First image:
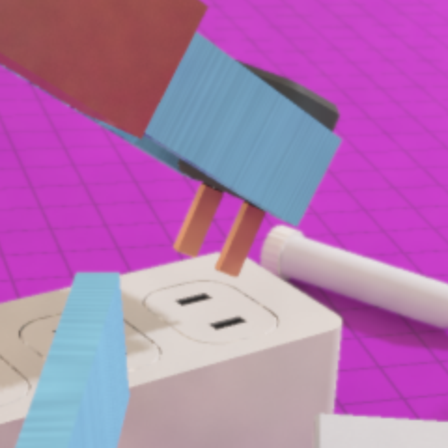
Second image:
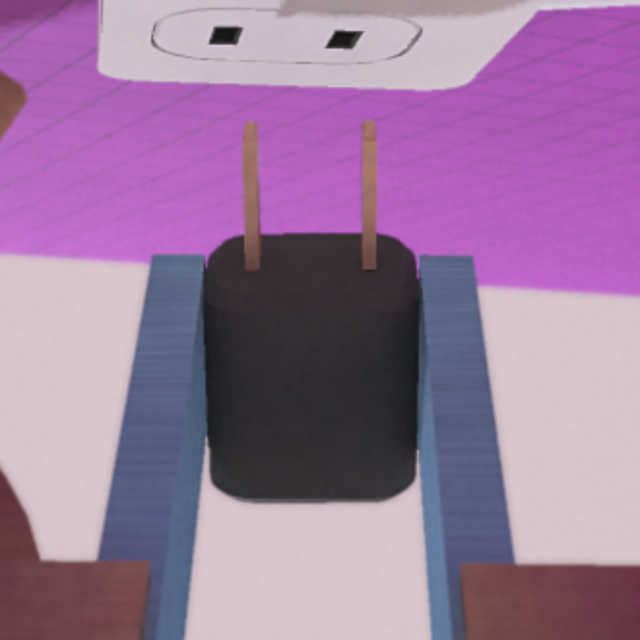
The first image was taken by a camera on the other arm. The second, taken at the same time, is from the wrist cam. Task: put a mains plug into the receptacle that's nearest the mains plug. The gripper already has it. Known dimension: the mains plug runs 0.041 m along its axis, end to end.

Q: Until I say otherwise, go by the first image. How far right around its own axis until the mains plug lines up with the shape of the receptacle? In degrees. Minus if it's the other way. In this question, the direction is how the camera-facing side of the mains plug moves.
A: -8.2
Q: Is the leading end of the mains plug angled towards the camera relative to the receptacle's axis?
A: Yes
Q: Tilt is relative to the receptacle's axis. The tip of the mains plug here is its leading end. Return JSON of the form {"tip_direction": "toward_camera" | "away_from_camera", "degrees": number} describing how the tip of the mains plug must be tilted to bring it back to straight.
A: {"tip_direction": "away_from_camera", "degrees": 22.0}
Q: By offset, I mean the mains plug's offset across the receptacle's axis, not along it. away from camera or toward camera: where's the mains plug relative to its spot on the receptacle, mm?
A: away from camera, 2 mm
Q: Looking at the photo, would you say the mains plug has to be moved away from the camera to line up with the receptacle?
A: No
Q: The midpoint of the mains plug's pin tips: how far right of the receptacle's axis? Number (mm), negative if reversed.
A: -2
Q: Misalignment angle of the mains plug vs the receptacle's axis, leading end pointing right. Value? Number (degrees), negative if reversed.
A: -20.6
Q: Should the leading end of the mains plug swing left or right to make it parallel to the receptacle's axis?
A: Right
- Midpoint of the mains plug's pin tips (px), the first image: (204, 263)
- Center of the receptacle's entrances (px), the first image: (210, 311)
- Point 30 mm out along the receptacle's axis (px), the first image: (217, 176)
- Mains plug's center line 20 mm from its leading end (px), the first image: (243, 175)
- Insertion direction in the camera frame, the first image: [-0.08, 0.88, 0.47]
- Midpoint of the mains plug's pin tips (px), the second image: (309, 129)
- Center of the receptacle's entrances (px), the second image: (285, 37)
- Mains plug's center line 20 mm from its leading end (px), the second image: (311, 301)
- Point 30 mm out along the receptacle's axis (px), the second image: (283, 317)
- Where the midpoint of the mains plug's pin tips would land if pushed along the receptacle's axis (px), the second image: (310, 38)
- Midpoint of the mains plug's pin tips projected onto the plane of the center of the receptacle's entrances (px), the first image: (202, 306)
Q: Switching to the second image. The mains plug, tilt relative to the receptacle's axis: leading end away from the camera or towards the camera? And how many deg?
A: 29.8 degrees towards
